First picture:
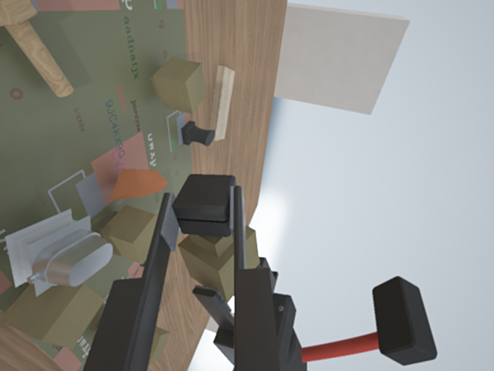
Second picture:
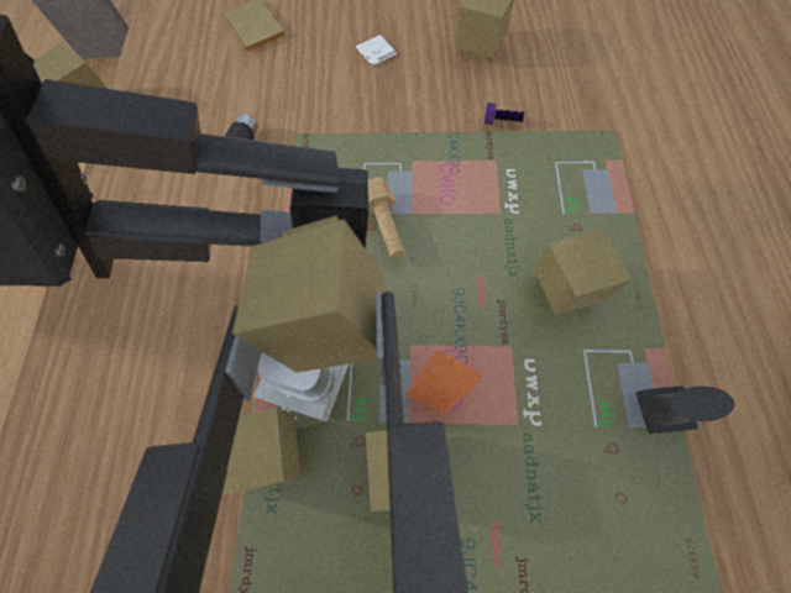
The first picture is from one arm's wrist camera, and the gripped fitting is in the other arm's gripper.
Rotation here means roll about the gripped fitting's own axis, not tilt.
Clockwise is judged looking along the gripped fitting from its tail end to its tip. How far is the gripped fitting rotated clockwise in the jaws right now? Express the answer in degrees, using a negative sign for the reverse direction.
-17

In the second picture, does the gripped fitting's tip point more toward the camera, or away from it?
Away
